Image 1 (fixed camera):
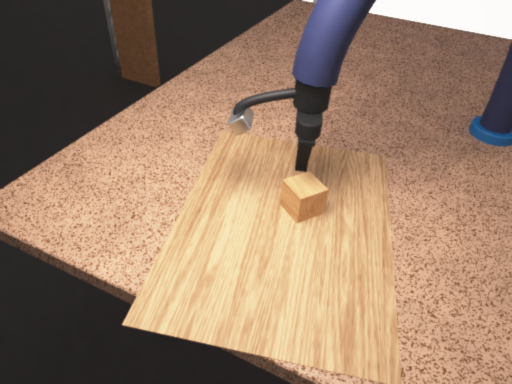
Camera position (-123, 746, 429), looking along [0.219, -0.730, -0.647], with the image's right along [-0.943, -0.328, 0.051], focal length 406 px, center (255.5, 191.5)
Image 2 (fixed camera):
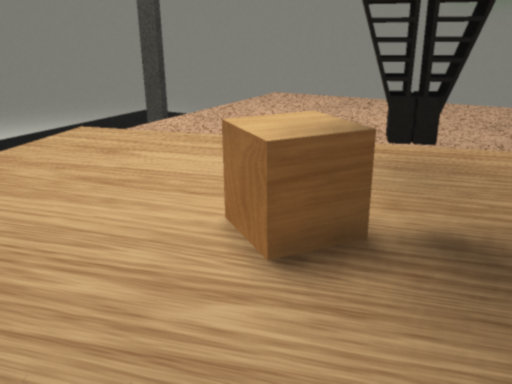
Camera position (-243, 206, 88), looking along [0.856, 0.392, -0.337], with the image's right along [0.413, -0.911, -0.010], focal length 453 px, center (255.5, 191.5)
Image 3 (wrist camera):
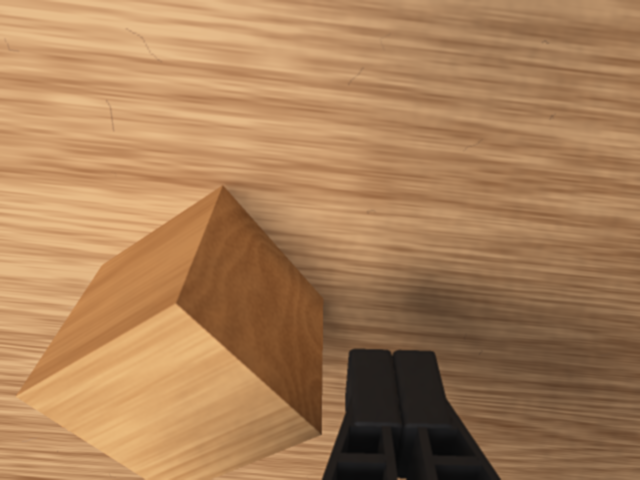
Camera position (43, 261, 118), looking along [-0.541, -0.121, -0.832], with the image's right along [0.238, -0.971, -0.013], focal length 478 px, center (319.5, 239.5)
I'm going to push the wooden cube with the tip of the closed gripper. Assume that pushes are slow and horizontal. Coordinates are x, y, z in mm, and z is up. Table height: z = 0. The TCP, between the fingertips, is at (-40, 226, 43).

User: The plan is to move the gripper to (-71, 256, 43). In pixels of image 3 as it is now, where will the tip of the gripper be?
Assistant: (239, 434)

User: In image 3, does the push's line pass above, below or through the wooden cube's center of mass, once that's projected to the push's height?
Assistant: Below it

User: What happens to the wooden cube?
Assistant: It slides, and turns clockwise by about 45° (seen from above).

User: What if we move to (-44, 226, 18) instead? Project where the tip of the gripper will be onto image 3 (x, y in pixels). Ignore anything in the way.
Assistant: (374, 316)

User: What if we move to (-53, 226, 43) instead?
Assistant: (371, 410)

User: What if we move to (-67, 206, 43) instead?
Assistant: (424, 455)
